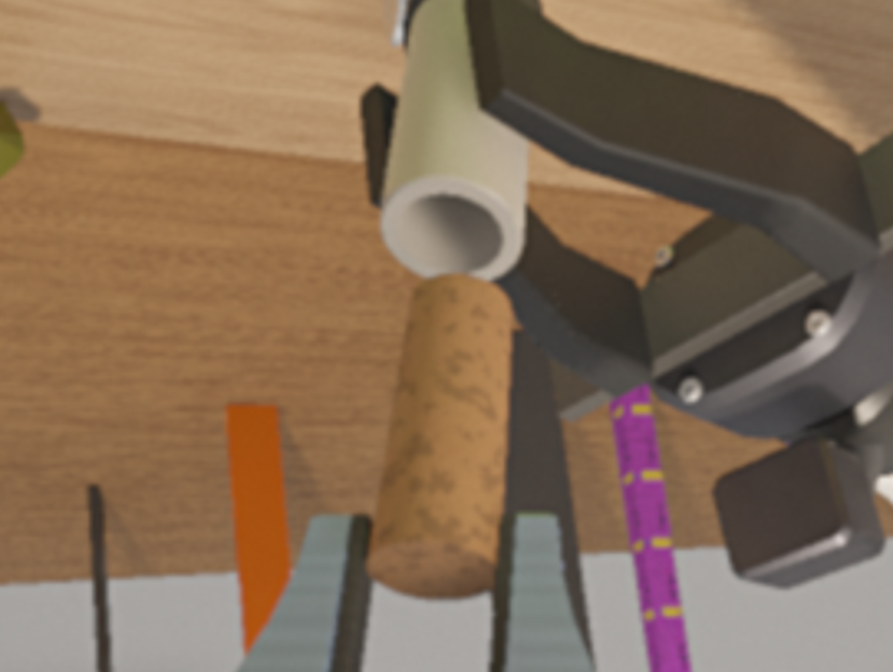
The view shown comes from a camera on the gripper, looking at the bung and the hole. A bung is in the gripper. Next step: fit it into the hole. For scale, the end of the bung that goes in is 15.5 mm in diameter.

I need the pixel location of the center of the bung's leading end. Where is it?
[461, 309]
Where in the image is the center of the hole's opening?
[451, 235]
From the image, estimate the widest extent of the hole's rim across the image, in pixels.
107 px
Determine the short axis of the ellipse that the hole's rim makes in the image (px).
78 px
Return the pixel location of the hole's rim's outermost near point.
[455, 194]
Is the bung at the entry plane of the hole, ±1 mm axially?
no
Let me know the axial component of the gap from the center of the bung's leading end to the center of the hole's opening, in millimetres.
13.9 mm
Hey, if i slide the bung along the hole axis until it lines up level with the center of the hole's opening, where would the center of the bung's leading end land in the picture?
[468, 240]
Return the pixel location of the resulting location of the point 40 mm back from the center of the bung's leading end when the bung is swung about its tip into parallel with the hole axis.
[436, 549]
